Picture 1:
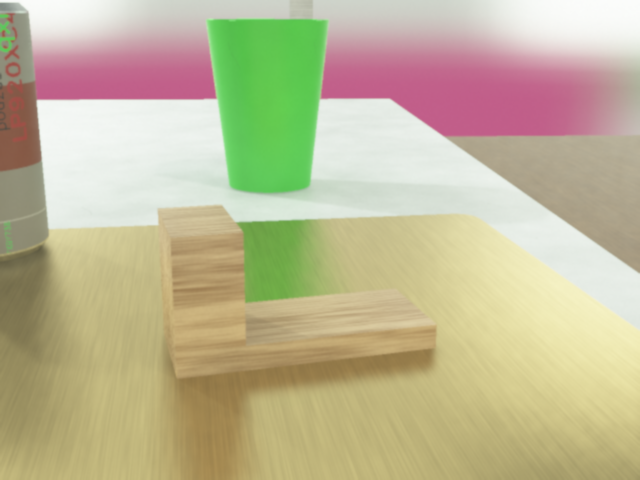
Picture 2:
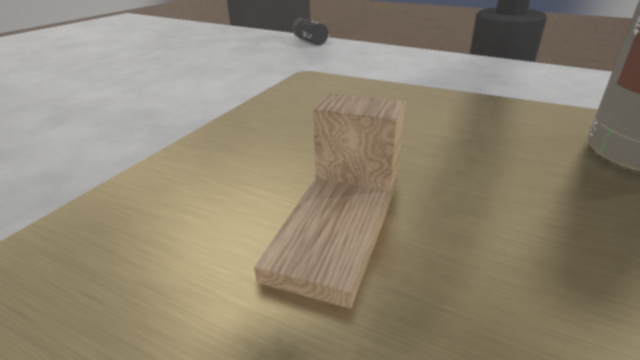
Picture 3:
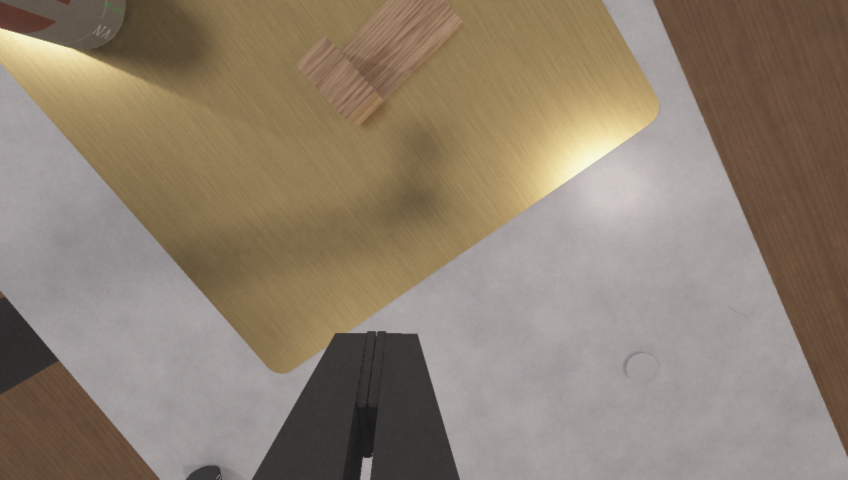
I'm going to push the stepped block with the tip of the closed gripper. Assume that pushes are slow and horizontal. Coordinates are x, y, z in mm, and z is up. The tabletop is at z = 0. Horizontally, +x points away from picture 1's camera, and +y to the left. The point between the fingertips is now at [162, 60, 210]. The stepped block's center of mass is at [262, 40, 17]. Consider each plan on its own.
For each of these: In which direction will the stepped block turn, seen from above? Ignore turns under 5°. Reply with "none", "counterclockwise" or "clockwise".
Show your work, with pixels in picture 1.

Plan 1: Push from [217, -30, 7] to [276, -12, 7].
Center of mass: [247, 301]
Path: [459, 385] to [386, 316]
Looking along the push, its line passes 54 mm right of the center of mass.
Pushing on the right turns it counterclockwise.
Answer: counterclockwise

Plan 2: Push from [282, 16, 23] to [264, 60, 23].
Center of mass: [247, 301]
Path: [314, 270] to [191, 285]
Looking along the push, its line passes 10 mm right of the center of mass.
Pushing on the right turns it counterclockwise.
Answer: counterclockwise

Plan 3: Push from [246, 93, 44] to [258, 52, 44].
Center of mass: [247, 301]
Path: [85, 241] to [212, 232]
Looking along the push, its line passes 1 mm right of the center of mass.
That leaves almost no lever to turn it.
Answer: none

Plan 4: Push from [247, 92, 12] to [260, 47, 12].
Center of mass: [247, 301]
Path: [94, 330] to [229, 316]
The line of the push goes through the center of mass.
That leaves almost no lever to turn it.
Answer: none

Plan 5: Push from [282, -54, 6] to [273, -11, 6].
Center of mass: [247, 301]
Path: [494, 312] to [386, 320]
The line of the push goes through the center of mass.
That leaves almost no lever to turn it.
Answer: none
